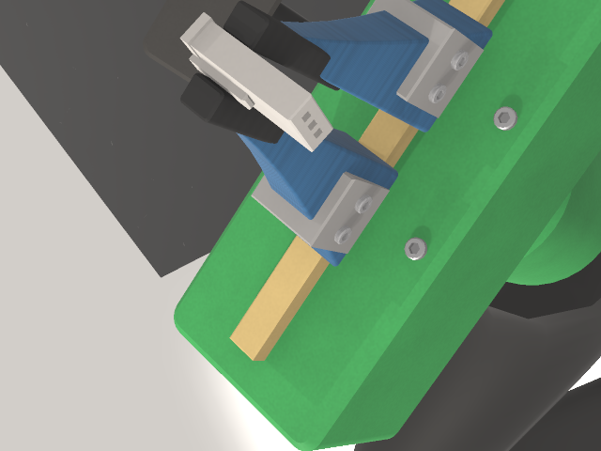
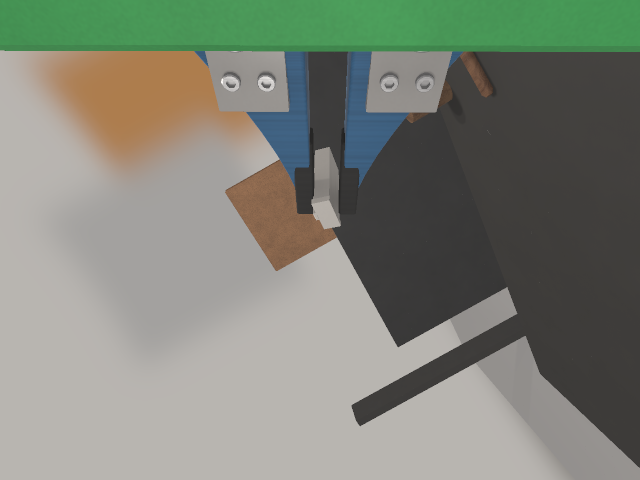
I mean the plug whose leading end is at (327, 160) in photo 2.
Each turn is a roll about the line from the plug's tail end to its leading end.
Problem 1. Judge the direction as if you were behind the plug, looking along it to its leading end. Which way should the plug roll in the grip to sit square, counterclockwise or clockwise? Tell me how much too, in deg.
clockwise, 18°
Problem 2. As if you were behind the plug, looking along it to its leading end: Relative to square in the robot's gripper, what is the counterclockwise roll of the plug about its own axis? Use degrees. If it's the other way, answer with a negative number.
18
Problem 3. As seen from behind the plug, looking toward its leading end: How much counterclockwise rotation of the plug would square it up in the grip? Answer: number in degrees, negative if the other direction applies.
-18
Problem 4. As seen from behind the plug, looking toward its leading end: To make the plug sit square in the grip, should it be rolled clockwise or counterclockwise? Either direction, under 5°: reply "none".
clockwise
